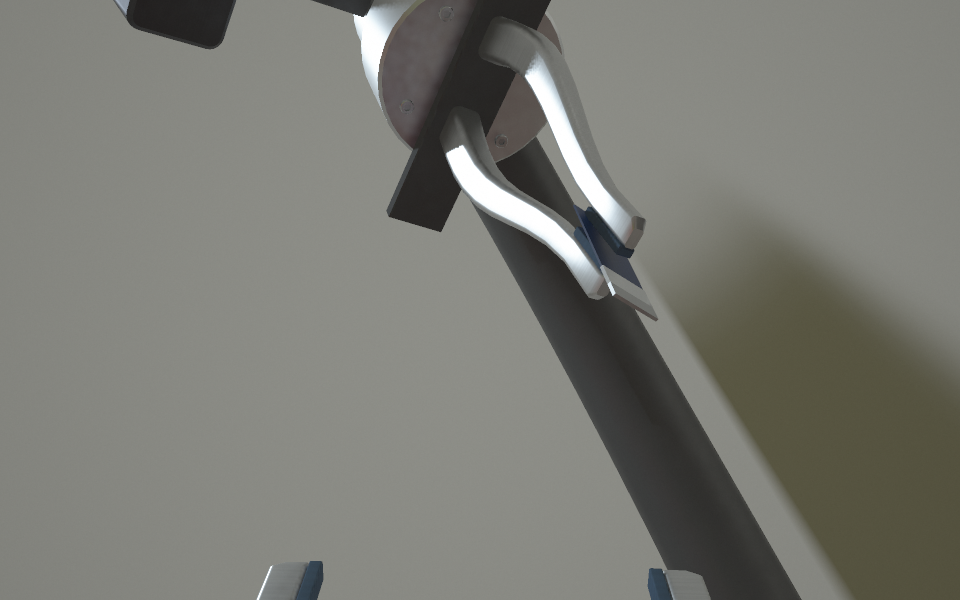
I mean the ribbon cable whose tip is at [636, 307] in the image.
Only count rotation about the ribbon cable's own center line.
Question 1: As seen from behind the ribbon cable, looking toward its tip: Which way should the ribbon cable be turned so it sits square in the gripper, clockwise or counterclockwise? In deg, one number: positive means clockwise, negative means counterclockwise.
13

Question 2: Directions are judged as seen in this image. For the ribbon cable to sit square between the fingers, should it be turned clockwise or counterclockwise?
Counterclockwise

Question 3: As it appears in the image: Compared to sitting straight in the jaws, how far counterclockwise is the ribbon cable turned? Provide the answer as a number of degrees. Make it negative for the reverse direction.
-13

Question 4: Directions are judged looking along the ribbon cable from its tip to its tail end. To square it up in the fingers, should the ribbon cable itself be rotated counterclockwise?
Yes
